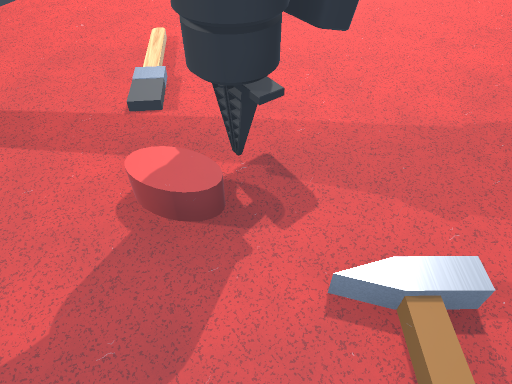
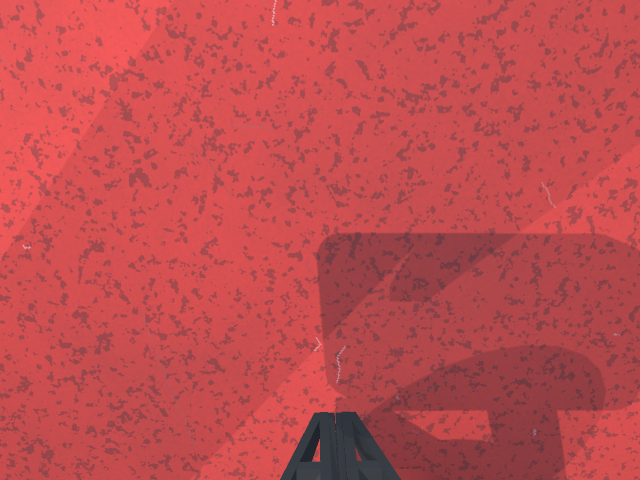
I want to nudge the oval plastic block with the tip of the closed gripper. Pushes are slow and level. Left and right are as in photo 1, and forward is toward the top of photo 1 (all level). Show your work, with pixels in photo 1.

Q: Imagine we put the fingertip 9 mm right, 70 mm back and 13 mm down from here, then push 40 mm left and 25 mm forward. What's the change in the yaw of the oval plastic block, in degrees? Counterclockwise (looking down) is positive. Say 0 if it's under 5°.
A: Center of mass: [176, 183]
Path: [246, 227] to [196, 201]
The line of the push goes through the center of mass.
That leaves almost no lever to turn it.
Answer: 0
